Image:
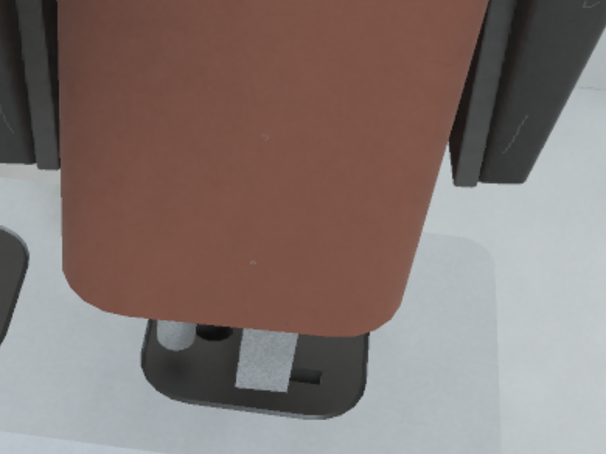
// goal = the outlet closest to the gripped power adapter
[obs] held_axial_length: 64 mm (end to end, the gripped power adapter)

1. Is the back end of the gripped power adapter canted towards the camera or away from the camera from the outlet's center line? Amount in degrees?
1 deg towards

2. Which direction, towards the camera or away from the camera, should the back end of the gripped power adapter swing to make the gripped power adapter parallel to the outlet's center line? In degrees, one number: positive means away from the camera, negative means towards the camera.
1

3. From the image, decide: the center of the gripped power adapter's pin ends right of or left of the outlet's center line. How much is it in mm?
4.4 mm left

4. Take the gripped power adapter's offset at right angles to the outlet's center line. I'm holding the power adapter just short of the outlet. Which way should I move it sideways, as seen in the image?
Right.

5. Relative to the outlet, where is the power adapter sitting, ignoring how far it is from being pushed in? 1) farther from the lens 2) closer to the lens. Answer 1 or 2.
2

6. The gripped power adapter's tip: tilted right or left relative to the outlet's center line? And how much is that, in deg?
1 deg left

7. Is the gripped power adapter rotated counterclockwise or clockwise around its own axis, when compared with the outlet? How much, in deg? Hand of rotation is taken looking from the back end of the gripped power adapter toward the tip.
4 deg counterclockwise

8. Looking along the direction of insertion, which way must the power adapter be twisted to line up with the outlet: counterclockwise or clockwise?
clockwise
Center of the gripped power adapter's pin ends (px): [222, 342]
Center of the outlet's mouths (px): [258, 331]
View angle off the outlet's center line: 41 deg
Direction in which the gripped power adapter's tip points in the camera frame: [-0.09, 0.66, 0.74]
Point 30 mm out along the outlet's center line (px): [279, 156]
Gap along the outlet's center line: 2.5 mm
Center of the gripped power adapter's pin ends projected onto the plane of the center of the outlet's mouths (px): [221, 355]
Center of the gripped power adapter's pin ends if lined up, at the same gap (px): [260, 318]
